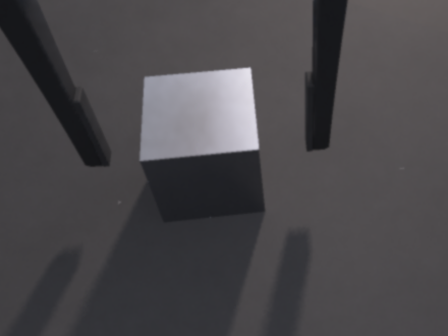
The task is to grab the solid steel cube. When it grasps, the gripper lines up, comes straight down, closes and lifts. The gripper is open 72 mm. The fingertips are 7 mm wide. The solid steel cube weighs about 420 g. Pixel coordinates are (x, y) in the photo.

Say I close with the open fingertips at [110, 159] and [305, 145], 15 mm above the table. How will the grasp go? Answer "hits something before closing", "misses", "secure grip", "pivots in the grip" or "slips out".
secure grip
